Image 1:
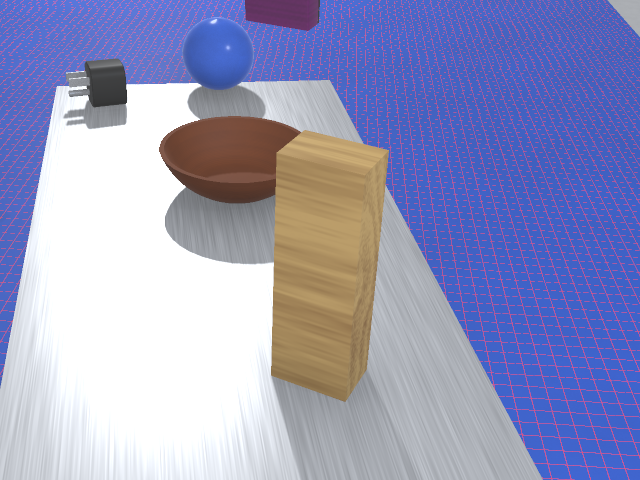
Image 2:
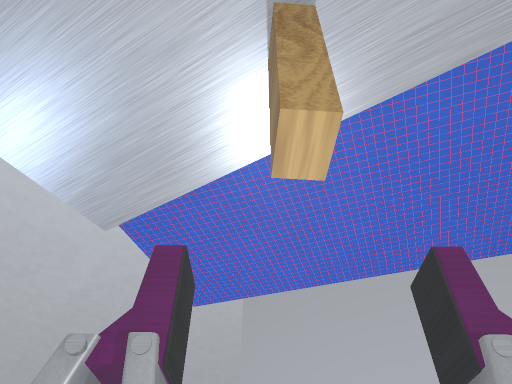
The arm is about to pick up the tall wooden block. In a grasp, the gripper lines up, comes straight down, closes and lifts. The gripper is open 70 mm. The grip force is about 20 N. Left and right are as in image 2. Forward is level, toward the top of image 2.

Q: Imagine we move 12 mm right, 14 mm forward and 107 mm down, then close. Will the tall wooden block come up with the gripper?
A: Yes.

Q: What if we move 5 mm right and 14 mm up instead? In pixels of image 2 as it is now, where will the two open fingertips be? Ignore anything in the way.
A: (201, 310) and (451, 311)

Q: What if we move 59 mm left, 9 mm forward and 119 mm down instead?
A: (102, 56) and (240, 56)

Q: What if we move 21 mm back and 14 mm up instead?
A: (193, 340) and (412, 341)

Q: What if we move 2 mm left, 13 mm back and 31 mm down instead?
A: (200, 218) and (381, 219)

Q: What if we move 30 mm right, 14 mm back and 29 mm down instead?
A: (283, 224) and (465, 225)

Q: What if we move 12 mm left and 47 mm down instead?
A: (174, 164) and (353, 165)

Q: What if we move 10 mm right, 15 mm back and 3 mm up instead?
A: (224, 298) and (438, 300)

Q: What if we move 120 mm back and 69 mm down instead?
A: (226, 281) and (333, 281)
